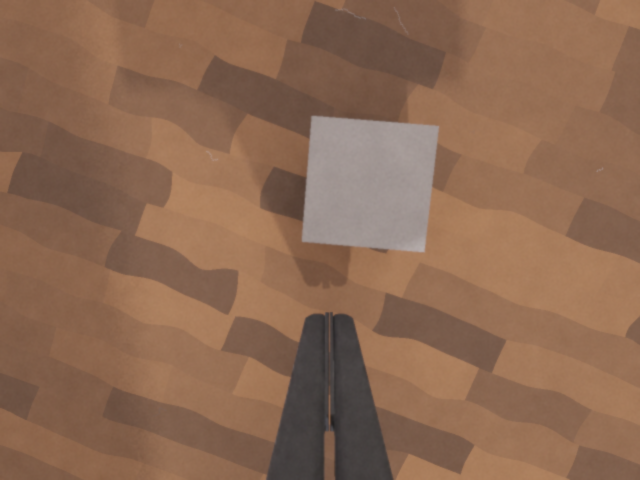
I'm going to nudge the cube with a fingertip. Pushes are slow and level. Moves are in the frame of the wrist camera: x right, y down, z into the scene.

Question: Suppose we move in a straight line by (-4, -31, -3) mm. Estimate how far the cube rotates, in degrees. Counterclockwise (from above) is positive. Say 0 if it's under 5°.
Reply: -18
